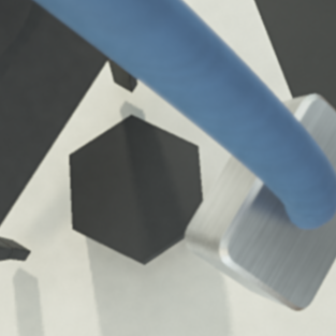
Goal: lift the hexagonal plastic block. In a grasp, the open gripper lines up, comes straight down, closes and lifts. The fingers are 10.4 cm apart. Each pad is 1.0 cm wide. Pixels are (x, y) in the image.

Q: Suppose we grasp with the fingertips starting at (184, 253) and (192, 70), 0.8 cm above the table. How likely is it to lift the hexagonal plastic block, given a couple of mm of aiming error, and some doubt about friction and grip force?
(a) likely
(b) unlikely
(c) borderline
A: b
